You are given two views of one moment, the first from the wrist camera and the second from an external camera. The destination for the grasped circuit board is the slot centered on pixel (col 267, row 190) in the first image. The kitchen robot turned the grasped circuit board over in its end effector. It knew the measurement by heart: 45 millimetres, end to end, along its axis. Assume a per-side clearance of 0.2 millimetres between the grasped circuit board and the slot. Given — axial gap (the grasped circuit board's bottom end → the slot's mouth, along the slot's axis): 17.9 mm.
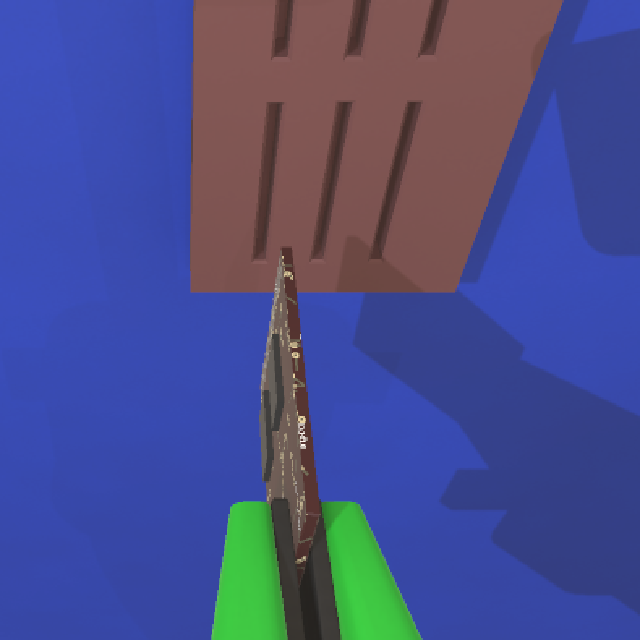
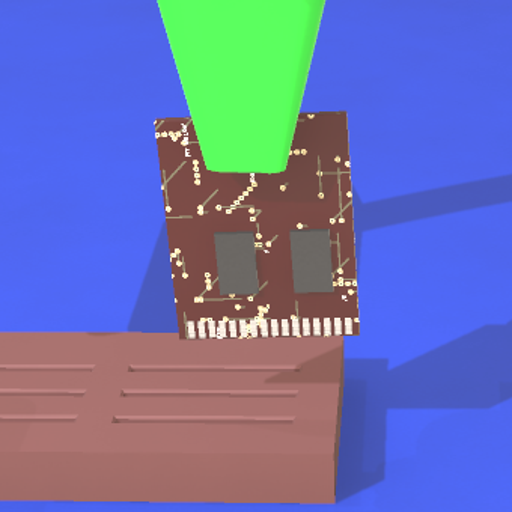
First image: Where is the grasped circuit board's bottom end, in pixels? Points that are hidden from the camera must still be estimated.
(274, 322)
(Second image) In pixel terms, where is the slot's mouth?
(203, 419)
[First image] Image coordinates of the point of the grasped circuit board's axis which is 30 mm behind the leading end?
(286, 481)
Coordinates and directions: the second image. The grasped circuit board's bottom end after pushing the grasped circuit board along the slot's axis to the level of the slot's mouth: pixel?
(272, 417)
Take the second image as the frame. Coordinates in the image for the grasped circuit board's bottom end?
(269, 336)
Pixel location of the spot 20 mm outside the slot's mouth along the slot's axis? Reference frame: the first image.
(277, 276)
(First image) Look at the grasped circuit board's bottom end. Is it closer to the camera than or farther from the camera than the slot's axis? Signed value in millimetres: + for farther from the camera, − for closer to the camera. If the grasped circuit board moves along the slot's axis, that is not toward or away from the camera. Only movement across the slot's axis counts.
13.4
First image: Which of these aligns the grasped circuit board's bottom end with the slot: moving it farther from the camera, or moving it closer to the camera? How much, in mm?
closer, 13.4 mm
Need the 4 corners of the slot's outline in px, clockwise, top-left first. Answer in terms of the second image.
(116, 416), (293, 417), (292, 422), (114, 421)
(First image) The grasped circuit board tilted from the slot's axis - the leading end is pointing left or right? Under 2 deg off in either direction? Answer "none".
none
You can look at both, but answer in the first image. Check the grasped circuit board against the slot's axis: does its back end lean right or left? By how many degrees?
left, 1 deg
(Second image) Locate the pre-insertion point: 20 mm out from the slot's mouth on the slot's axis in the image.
(198, 328)
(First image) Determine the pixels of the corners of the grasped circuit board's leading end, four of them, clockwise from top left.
(281, 246), (291, 246), (269, 385), (260, 385)
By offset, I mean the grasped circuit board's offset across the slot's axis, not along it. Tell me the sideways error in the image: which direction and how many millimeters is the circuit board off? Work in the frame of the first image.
Left, 1.3 mm
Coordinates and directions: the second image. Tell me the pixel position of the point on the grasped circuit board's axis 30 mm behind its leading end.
(256, 191)
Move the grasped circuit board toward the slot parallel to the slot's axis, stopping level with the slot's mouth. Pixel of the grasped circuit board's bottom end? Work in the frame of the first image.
(266, 246)
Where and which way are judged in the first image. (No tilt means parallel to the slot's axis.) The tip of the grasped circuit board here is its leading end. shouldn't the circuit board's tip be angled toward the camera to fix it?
yes
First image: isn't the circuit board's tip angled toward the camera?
no
